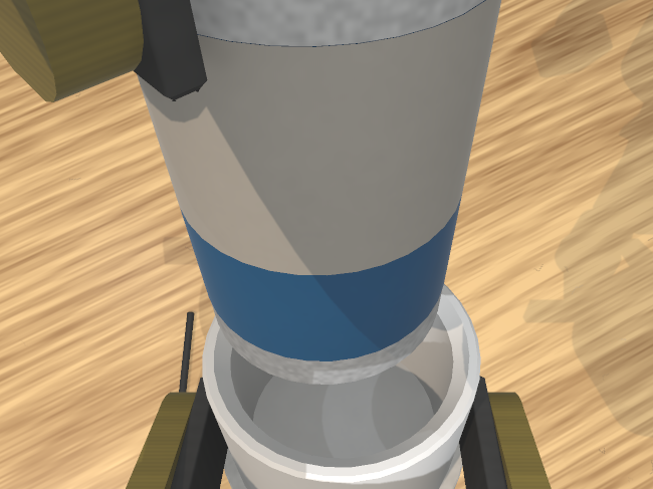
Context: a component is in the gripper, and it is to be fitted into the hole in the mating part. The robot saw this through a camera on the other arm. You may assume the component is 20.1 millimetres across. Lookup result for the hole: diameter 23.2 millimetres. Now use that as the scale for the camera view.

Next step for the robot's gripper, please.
Shift the component 1.2 mm right. Then push it straight in.
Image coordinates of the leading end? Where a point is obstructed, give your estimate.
[328, 299]
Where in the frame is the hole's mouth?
[342, 344]
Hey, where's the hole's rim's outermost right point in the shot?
[453, 340]
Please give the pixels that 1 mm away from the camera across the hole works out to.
8.2
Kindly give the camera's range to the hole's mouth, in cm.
5.8 cm
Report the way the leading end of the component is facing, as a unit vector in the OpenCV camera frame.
[-0.01, 0.61, 0.79]
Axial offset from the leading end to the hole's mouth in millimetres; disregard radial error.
7.4 mm
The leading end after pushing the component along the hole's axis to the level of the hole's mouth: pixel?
[330, 343]
